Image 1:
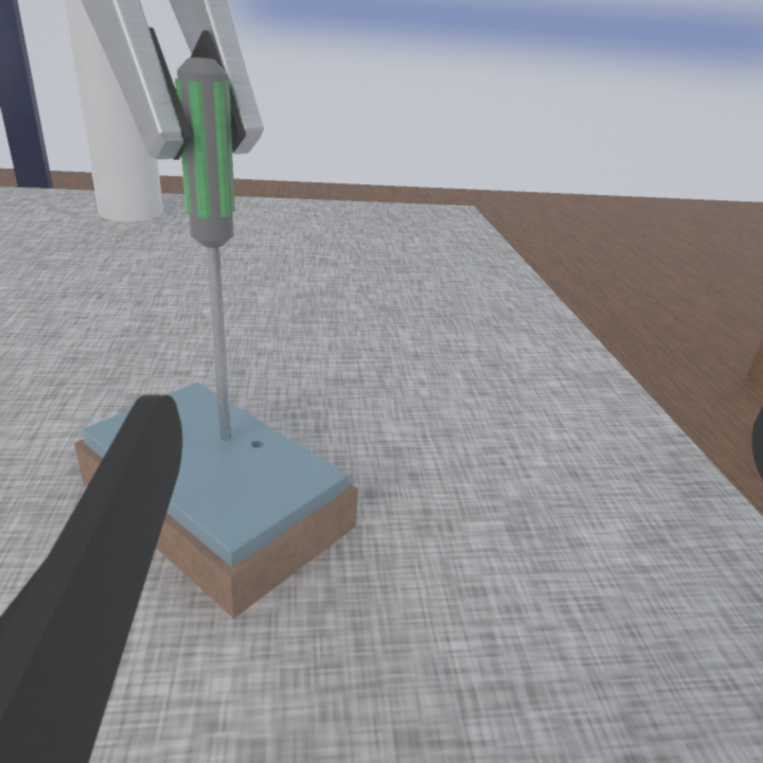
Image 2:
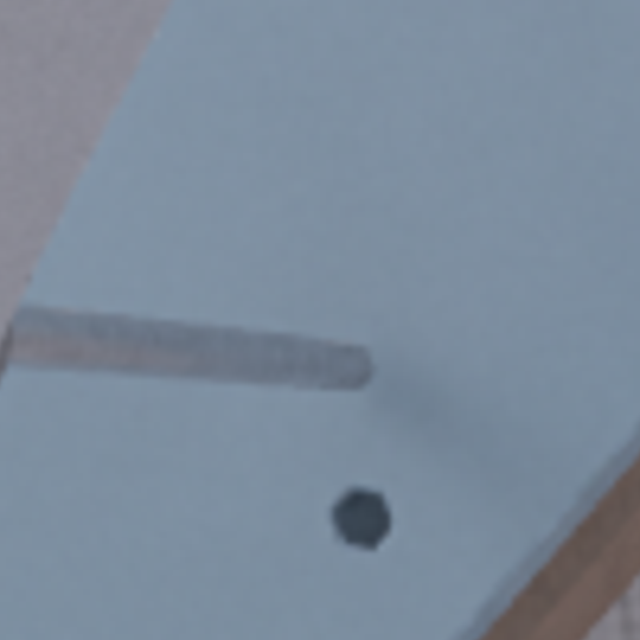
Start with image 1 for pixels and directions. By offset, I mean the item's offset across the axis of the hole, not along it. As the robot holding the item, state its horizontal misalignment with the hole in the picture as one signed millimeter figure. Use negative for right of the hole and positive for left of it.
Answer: +11.2 mm
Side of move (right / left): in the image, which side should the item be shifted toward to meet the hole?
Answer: Right
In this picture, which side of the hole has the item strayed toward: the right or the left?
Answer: It has strayed toward the left.
